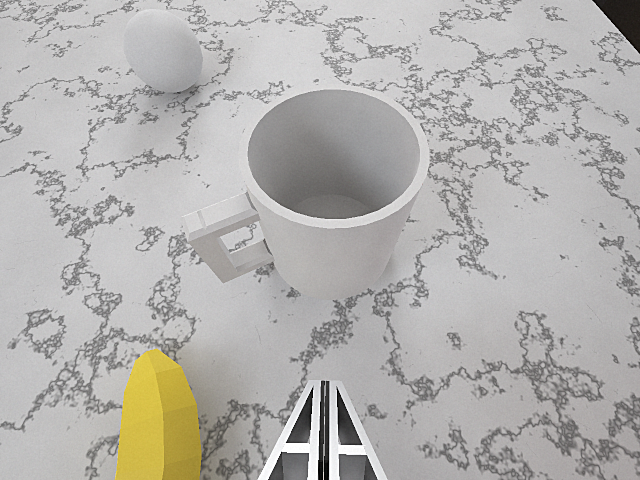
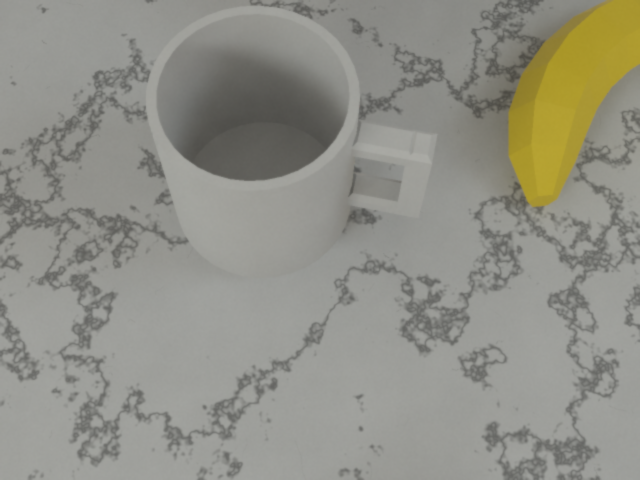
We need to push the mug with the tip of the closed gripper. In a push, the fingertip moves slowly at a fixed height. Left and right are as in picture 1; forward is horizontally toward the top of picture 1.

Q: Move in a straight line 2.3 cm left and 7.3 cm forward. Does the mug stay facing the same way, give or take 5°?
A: No.
